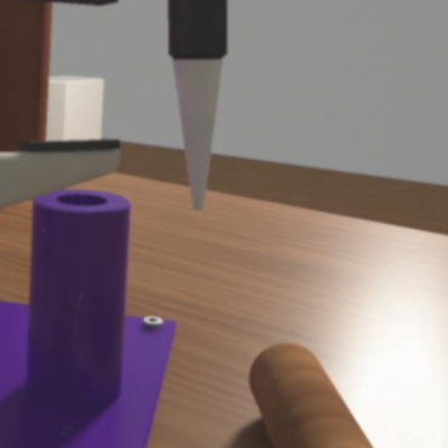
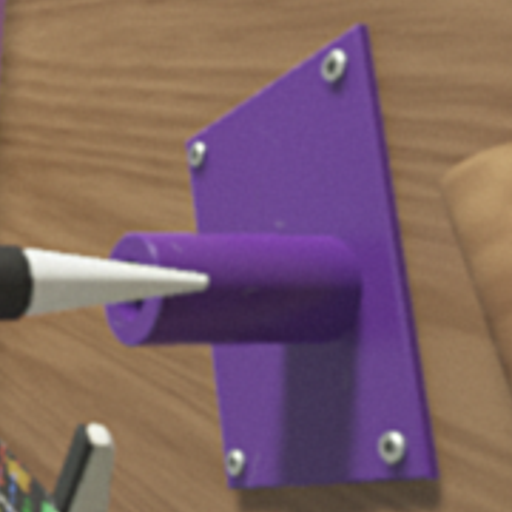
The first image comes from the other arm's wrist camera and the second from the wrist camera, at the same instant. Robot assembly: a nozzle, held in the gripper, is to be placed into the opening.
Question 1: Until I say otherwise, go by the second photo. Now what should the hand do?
Swing the nozzle's rear end 3.9° toward the camera, pivoting on its tip. Move the nozzle 1.2 mm down in the image and 23.9 mm away from the camera. Then push it straight in.
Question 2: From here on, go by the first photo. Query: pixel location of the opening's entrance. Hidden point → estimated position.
(81, 199)
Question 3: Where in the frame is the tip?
(198, 209)
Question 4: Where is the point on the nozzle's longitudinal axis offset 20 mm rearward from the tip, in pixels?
(197, 104)
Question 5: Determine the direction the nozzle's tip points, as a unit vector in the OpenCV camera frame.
[0.02, 0.99, 0.11]
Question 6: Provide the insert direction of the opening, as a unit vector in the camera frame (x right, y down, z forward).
[-0.05, 0.99, 0.13]
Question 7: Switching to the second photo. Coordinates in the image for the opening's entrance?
(129, 290)
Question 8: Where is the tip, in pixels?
(203, 282)
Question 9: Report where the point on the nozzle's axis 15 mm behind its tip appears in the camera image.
(110, 282)
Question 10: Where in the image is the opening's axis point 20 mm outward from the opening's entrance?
(23, 290)
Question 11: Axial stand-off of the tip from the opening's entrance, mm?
1.3 mm
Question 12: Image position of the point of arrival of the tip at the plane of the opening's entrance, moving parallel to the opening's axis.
(211, 282)
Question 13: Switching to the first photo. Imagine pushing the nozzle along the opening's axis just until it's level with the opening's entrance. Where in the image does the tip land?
(197, 215)
